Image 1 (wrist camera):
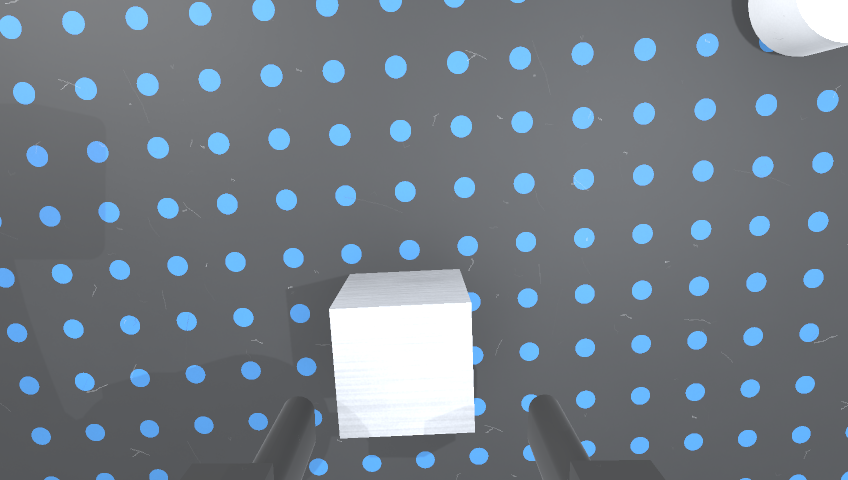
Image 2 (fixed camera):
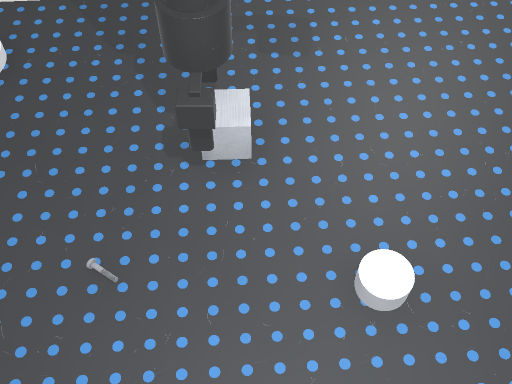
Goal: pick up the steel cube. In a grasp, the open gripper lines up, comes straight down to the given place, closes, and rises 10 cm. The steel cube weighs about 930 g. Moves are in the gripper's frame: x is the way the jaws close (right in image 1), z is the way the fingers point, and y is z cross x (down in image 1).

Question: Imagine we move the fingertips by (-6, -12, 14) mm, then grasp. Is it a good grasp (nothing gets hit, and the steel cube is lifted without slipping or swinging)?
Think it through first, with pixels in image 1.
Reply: Open fingertips: (306, 373) and (504, 371)
Their height above the table: 36 mm
Way in: clear.
The fingers overlap it by 13 mm from their tips.
Width at the pads: 49 mm
Once gripped, the pads press on it head-on.
Weight: about 930 g
Center of mass: (406, 344), 7 mm horizontally from the middle of where it's gripped
The pads can hold that.
Answer: Yes.

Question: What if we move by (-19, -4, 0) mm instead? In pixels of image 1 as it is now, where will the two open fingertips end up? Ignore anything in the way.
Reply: (261, 412) and (473, 410)
